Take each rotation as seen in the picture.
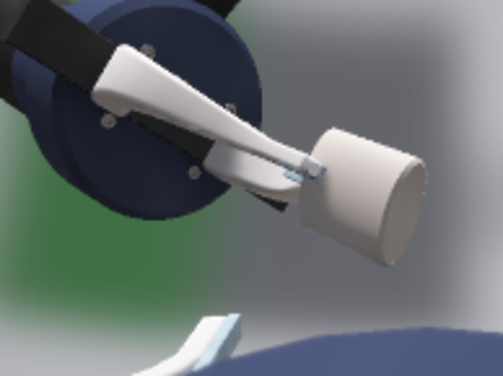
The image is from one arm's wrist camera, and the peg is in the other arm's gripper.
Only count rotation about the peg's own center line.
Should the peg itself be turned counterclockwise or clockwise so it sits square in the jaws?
clockwise
